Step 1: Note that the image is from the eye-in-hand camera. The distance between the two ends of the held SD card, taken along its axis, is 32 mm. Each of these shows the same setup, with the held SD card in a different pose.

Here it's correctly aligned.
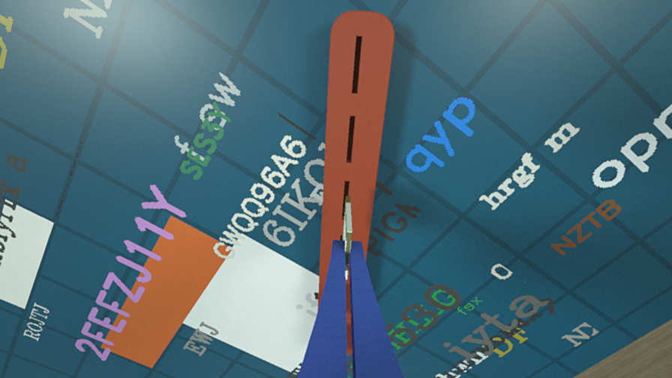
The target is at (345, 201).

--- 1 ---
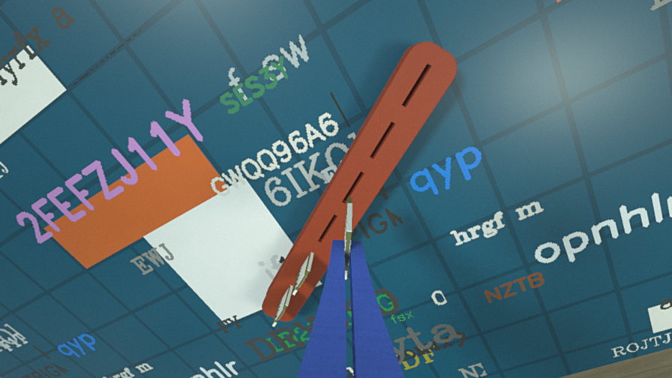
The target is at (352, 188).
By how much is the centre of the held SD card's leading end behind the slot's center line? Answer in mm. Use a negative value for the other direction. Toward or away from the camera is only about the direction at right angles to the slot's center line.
-1.0

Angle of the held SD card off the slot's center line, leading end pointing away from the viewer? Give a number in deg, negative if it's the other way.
0.0
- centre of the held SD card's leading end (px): (348, 218)

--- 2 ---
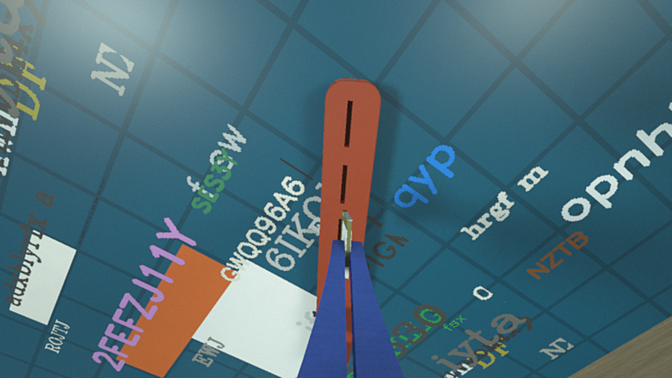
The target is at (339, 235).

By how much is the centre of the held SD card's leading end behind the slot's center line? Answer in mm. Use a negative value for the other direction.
-20.6

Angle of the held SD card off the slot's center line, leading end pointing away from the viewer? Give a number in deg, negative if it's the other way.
21.6
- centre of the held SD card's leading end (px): (343, 233)

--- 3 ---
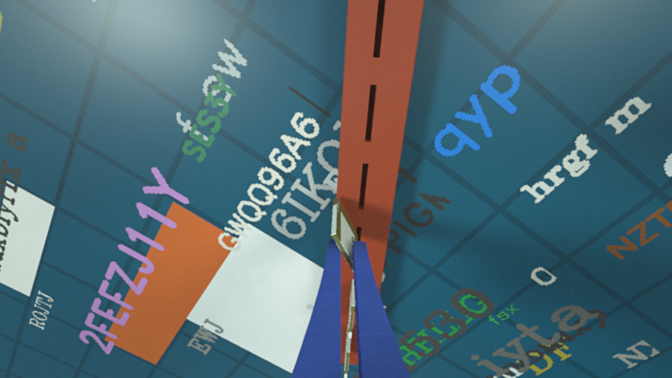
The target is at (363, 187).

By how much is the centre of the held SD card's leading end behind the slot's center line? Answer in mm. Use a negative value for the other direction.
16.0

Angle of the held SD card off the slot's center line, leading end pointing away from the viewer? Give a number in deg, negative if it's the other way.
-0.3
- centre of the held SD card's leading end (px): (345, 217)
